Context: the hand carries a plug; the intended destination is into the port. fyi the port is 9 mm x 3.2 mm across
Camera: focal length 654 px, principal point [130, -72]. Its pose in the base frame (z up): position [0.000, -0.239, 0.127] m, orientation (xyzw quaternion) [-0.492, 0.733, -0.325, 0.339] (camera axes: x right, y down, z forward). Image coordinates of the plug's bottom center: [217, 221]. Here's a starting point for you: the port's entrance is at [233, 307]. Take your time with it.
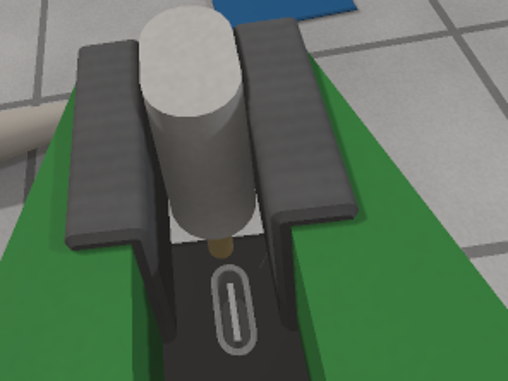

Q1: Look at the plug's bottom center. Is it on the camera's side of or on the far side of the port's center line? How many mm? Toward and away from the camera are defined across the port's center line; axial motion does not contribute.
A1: far side, 0.3 mm

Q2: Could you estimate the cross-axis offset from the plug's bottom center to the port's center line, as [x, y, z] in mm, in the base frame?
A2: [-0.3, 0.1, 0.0]

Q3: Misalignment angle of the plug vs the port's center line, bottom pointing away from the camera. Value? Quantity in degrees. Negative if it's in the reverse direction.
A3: 0

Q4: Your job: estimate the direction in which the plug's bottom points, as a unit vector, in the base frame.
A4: [-0.01, 0.00, -1.00]

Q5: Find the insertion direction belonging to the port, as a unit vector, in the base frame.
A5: [0.00, 0.00, -1.00]

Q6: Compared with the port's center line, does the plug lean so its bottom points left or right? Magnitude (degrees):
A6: 0°
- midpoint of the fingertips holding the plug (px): [195, 89]
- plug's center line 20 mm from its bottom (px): [194, 92]
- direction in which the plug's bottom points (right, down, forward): [0.18, 0.81, 0.55]
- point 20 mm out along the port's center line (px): [216, 213]
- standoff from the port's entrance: 18.1 mm
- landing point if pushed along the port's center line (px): [232, 305]
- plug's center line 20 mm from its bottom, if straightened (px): [194, 93]
